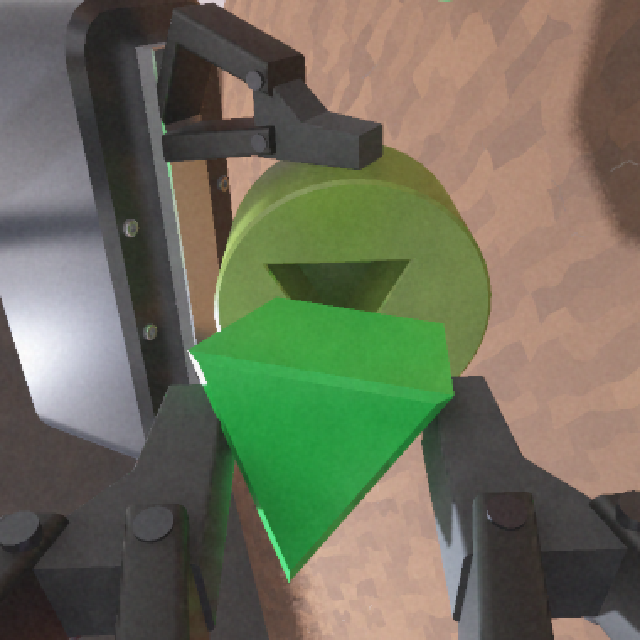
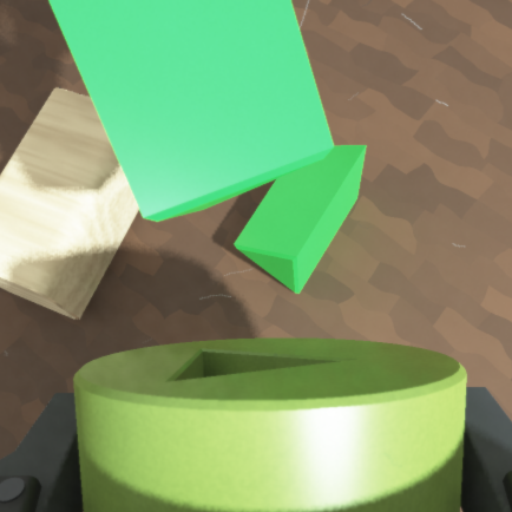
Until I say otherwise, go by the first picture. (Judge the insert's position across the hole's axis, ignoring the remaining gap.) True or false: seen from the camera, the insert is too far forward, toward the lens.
True
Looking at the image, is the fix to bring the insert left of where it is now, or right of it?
The fix is to bring it left.
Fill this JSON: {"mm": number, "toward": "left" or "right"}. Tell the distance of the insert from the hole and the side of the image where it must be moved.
{"mm": 2, "toward": "left"}
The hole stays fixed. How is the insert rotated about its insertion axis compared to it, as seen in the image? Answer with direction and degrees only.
clockwise 8 degrees
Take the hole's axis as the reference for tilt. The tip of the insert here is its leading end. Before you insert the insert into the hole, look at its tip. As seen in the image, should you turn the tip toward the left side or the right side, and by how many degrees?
The left side, 8 degrees
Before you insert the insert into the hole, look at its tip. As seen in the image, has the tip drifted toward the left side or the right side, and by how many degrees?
The right side, 8 degrees
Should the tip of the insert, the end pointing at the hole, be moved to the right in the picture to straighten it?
No
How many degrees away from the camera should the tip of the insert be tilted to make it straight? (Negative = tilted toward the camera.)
-20°
